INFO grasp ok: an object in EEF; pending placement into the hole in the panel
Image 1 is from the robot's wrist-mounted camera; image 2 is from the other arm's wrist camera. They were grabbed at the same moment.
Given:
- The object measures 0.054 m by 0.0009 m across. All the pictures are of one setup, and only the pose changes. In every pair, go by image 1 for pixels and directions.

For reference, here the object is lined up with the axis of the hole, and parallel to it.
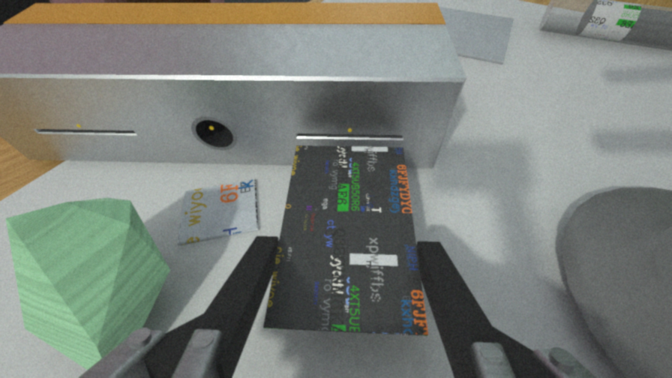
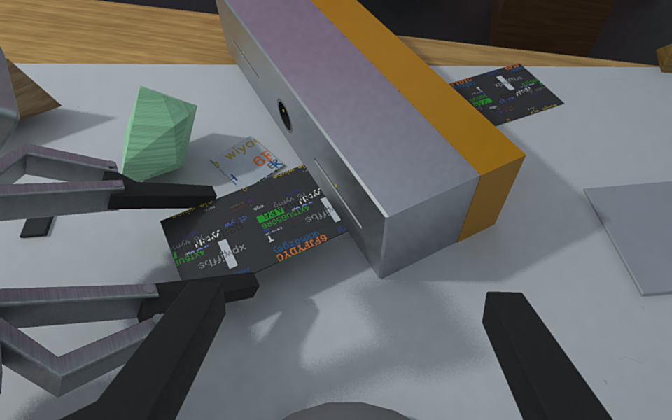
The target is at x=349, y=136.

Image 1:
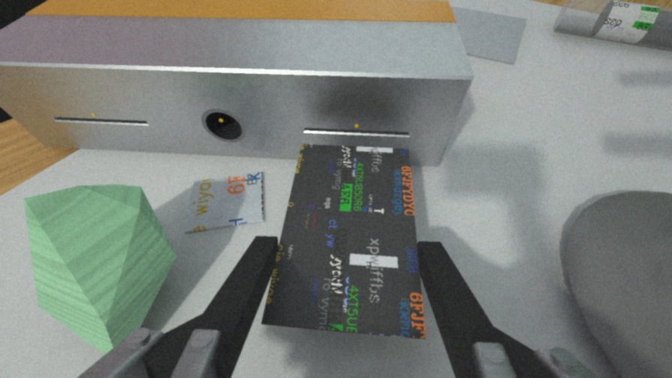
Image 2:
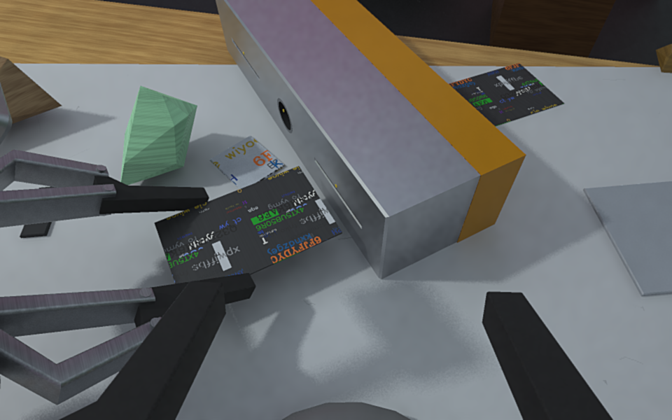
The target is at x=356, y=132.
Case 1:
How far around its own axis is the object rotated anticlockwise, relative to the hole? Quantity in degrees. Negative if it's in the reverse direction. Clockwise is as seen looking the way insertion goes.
0
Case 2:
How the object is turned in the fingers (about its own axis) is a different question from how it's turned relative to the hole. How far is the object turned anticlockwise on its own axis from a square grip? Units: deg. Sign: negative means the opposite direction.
0
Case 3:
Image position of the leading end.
x=354, y=146
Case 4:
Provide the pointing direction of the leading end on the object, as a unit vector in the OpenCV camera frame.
[0.09, -0.79, 0.60]

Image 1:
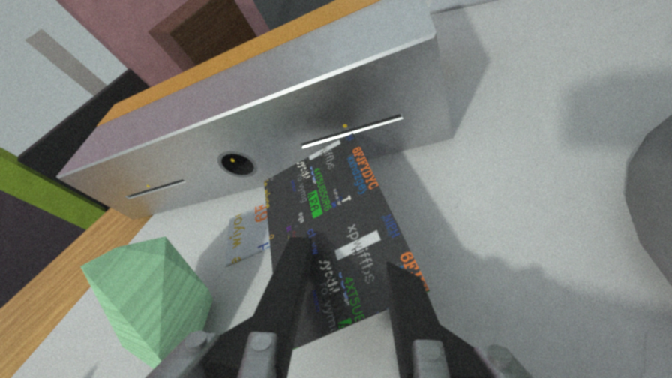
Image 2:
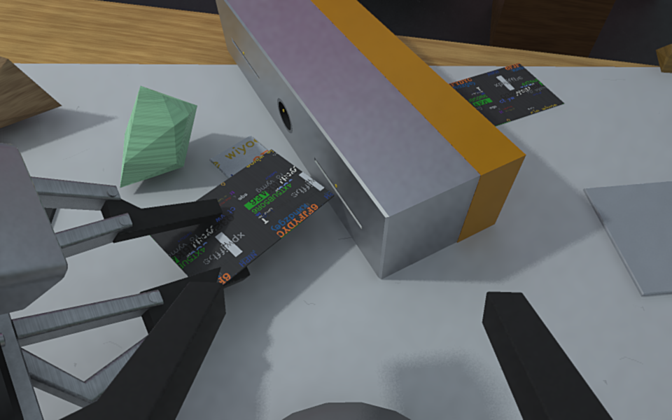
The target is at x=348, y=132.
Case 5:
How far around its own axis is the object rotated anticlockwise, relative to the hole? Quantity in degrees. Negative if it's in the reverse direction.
2
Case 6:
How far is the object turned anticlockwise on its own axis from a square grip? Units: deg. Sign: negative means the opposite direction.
25
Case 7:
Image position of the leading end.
x=307, y=158
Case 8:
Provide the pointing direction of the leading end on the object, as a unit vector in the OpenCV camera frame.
[-0.23, -0.69, 0.68]

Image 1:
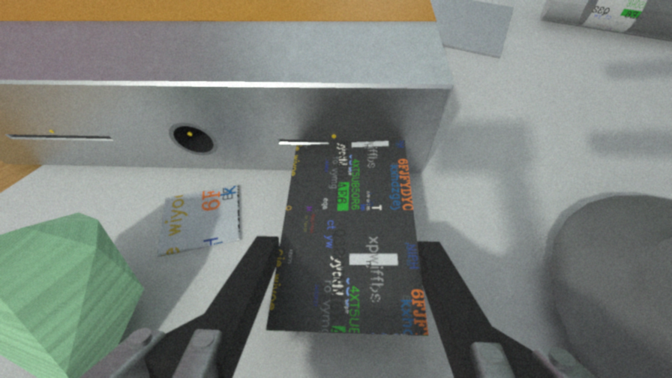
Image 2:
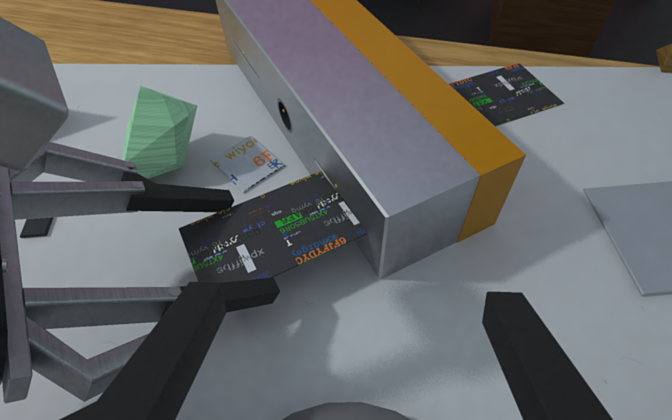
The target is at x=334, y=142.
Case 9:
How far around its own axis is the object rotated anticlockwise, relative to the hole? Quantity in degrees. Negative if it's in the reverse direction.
5
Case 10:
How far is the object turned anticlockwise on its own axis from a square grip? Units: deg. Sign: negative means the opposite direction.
5
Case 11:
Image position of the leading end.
x=349, y=142
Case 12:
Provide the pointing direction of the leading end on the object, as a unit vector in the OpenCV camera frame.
[0.04, -0.82, 0.57]

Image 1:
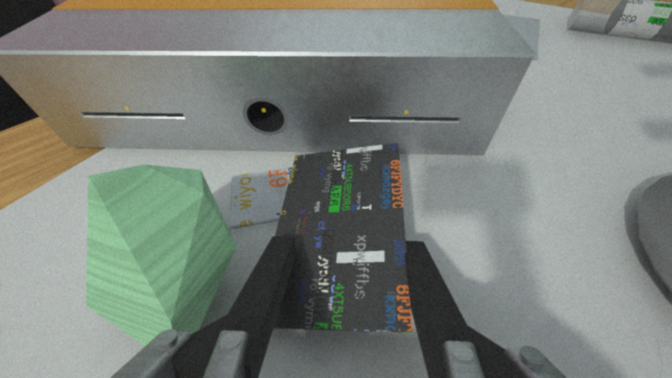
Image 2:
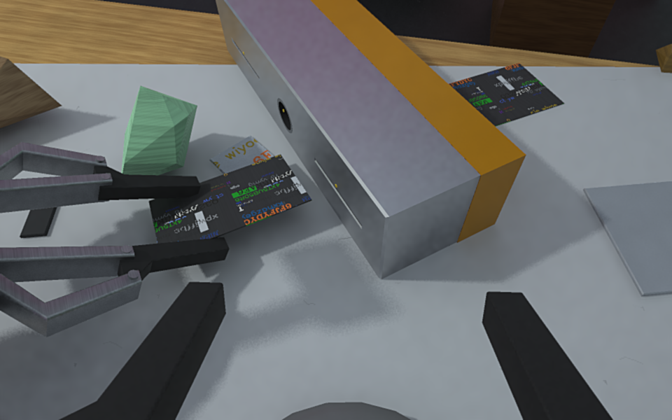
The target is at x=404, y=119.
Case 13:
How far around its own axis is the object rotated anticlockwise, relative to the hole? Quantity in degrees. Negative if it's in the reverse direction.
13
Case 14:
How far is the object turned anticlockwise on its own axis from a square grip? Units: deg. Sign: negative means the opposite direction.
13
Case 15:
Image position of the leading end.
x=344, y=149
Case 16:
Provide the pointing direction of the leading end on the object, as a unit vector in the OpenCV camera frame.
[0.09, -0.77, 0.64]

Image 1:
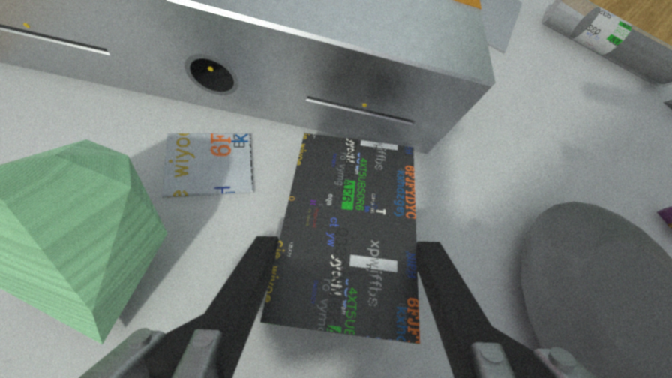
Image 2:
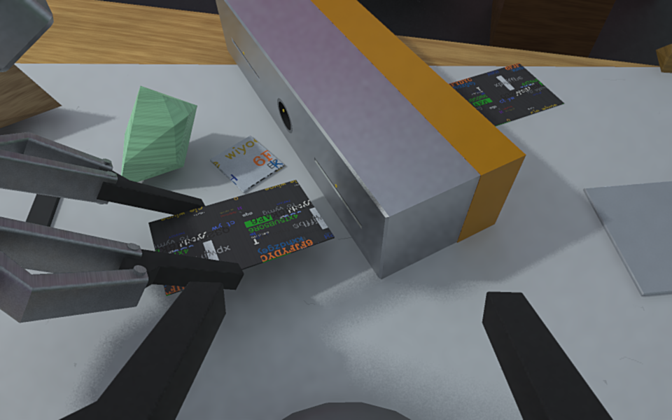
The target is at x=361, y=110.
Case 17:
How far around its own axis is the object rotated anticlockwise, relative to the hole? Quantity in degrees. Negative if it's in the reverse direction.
10
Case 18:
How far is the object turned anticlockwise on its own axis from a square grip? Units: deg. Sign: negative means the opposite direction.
-5
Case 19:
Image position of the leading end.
x=358, y=140
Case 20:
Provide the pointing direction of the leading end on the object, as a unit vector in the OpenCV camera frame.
[0.11, -0.84, 0.53]
